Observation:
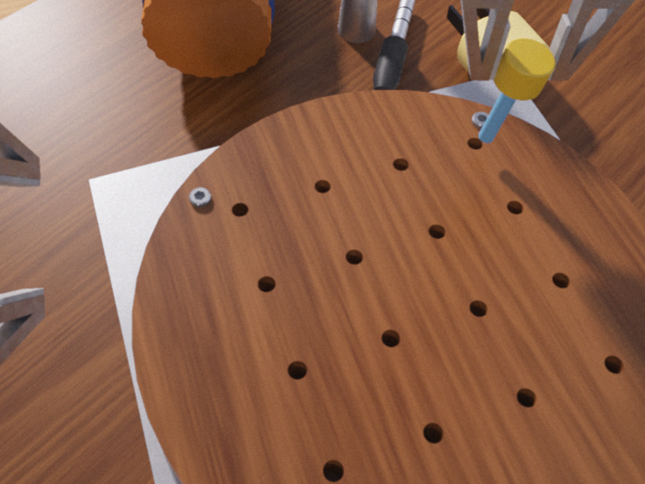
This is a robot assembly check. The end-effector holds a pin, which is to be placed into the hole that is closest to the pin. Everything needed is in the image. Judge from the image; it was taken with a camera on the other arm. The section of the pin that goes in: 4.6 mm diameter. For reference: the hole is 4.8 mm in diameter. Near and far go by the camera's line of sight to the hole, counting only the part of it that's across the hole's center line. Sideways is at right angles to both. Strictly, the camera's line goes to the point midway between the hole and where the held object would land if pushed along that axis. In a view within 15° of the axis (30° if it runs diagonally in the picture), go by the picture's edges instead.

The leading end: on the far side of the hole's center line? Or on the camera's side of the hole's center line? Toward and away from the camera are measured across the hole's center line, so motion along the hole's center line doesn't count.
camera's side
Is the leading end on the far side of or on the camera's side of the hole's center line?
camera's side
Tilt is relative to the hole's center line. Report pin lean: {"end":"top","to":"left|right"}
{"end":"top","to":"right"}
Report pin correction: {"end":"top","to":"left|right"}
{"end":"top","to":"left"}
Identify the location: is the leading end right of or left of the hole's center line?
right
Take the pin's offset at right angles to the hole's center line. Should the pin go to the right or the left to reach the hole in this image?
The left
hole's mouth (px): [475, 143]
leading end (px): [485, 137]
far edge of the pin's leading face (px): [487, 132]
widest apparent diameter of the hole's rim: 16 px
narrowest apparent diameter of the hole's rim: 12 px
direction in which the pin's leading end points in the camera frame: [-0.14, 0.55, 0.82]
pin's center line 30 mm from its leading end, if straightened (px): [509, 65]
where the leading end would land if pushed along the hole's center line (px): [481, 150]
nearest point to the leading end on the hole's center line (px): [479, 130]
